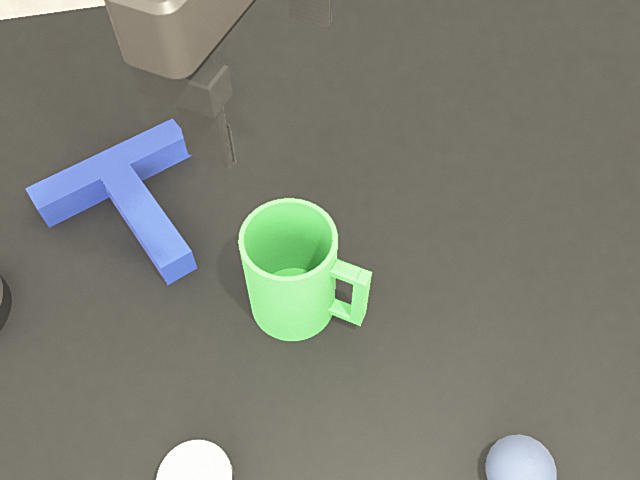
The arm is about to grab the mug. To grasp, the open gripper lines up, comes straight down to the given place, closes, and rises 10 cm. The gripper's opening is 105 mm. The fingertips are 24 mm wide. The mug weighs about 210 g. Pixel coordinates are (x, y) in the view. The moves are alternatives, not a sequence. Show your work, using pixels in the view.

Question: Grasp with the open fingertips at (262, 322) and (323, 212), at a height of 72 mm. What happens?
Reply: Way in: clear.
The fingers overlap it by 28 mm from their tips.
Width at the pads: 69 mm
Once gripped, the pads press on it head-on.
Weight: about 210 g
Center of mass: (298, 279), 3 mm horizontally from the middle of where it's gripped
The pads can hold that.
Answer: It's held firmly, and lifts cleanly.

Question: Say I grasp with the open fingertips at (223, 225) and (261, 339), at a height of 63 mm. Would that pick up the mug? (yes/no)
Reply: Way in: clear.
The fingers overlap it by 37 mm from their tips.
They meet a corner or a slope.
That's too steep for friction to hold.
Answer: no

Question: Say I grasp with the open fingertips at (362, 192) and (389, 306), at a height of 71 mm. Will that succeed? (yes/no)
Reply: Way in: clear.
The fingers overlap it by 16 mm from their tips.
They only catch its edge, so the first finger pushes it aside.
Answer: no

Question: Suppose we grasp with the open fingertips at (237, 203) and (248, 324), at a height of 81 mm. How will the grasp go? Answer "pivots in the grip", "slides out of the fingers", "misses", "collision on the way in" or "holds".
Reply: Way in: clear.
The fingers overlap it by 20 mm from their tips.
They meet a corner or a slope.
That's too steep for friction to hold.
Answer: slides out of the fingers

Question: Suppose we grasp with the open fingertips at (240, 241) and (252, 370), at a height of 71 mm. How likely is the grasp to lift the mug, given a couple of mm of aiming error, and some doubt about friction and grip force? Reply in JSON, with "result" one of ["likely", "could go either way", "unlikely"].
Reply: Way in: a finger hits the mug at (246, 218).
Answer: {"result": "unlikely"}

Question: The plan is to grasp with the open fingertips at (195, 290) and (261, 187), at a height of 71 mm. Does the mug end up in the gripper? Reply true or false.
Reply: Way in: clear.
Between the pads: nothing. They close 4 mm to the side of it.
Answer: false

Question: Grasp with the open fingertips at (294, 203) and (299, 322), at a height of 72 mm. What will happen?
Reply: Way in: clear.
The fingers overlap it by 28 mm from their tips.
Width at the pads: 70 mm
Once gripped, the pads press on it head-on.
Weight: about 210 g
Center of mass: (298, 279), 3 mm horizontally from the middle of where it's gripped
The pads can hold that.
Answer: It's held firmly, and lifts cleanly.

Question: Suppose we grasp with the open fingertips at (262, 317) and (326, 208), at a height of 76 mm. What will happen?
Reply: Way in: clear.
The fingers overlap it by 24 mm from their tips.
Width at the pads: 69 mm
Once gripped, the pads press on it head-on.
Weight: about 210 g
Center of mass: (298, 279), 3 mm horizontally from the middle of where it's gripped
The pads can hold that.
Answer: It's held firmly, and lifts cleanly.
